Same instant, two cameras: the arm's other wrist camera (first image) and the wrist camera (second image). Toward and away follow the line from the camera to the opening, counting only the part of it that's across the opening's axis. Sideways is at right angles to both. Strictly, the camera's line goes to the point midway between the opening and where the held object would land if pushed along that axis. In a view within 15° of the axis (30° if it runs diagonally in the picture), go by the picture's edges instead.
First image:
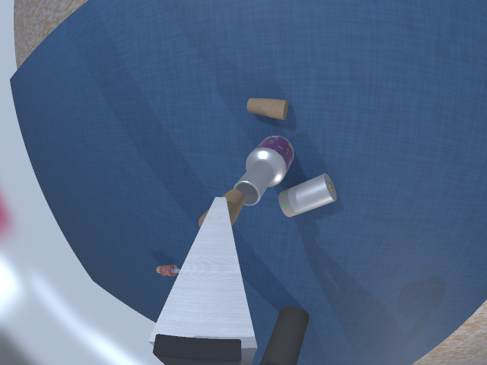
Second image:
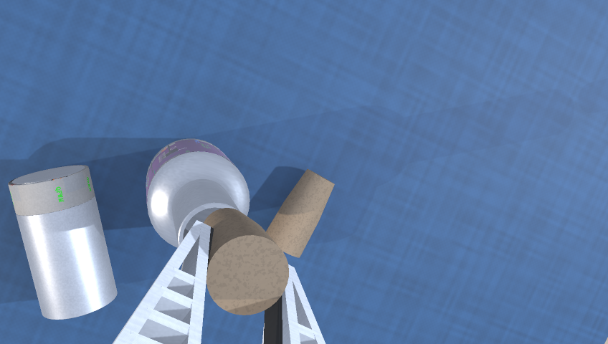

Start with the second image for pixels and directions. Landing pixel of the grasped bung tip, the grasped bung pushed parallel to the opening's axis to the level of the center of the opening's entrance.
[222, 224]

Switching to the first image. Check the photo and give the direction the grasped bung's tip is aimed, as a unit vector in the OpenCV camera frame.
[0.38, -0.46, 0.80]

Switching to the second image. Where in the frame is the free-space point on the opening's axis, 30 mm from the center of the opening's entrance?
[227, 267]

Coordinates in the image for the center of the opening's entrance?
[214, 237]

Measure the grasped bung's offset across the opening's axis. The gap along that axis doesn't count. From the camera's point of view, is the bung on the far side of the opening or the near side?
The near side

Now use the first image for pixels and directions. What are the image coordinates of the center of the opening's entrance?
[246, 193]

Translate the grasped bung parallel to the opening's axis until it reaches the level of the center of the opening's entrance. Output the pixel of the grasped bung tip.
[240, 192]

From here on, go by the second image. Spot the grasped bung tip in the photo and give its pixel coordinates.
[226, 231]

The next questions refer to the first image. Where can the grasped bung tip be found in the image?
[236, 197]

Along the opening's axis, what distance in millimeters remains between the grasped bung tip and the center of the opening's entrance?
8.7 mm

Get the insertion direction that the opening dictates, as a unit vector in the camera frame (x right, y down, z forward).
[0.38, -0.46, 0.80]

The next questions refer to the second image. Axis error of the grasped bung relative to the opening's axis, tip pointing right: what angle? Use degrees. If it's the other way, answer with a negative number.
0

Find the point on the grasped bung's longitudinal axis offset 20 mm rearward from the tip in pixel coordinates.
[235, 250]

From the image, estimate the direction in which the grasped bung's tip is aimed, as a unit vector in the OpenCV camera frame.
[-0.26, -0.17, 0.95]

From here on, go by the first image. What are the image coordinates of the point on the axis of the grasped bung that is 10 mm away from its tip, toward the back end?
[230, 204]

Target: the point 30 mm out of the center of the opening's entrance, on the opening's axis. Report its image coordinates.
[230, 214]
